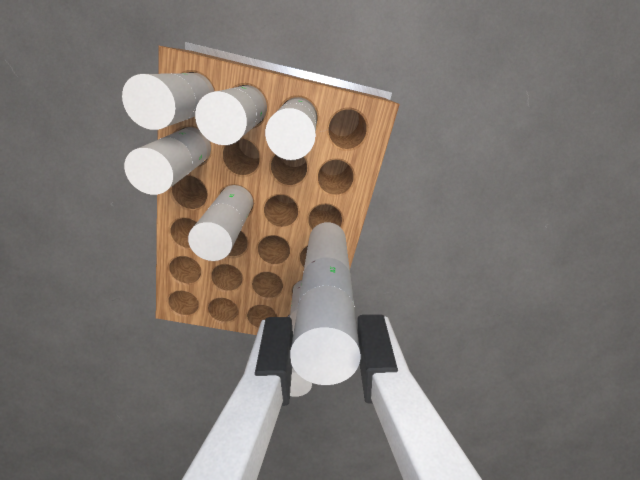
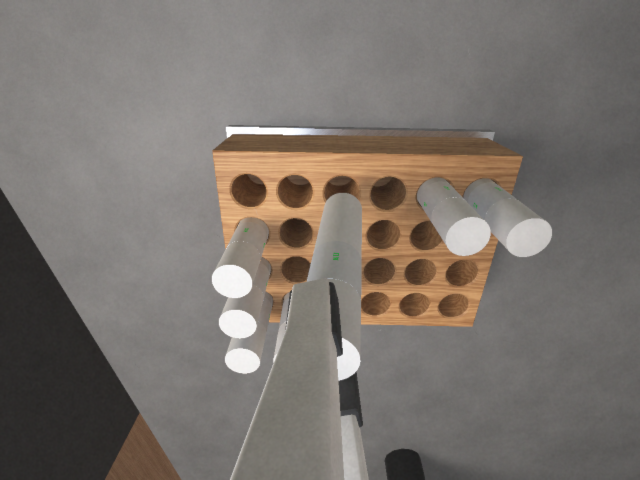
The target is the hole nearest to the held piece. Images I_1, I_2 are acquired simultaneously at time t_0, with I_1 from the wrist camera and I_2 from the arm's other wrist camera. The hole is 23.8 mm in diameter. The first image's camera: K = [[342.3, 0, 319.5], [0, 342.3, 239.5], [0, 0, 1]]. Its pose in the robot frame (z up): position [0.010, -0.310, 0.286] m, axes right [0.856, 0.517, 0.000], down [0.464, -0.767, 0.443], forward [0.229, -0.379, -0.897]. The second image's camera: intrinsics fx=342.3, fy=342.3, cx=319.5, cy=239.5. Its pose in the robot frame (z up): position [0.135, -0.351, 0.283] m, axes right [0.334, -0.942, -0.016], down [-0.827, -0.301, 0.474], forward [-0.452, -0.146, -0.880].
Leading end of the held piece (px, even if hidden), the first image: (327, 239)
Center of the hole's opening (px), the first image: (325, 220)
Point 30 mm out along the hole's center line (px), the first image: (325, 239)
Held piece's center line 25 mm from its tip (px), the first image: (327, 254)
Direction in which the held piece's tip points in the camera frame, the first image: [0.03, -0.35, 0.94]
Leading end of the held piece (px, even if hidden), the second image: (343, 209)
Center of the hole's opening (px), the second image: (341, 193)
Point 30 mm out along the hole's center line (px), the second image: (343, 211)
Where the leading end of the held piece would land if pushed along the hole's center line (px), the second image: (341, 192)
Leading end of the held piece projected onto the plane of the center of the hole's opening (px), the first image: (326, 220)
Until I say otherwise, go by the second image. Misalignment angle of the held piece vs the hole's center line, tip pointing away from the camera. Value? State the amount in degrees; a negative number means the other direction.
-2
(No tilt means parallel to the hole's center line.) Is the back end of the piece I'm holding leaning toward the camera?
No.
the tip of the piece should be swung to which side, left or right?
left
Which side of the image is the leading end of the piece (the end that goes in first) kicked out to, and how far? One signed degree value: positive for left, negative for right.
-6°
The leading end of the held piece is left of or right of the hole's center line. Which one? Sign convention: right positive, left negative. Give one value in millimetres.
-0.4
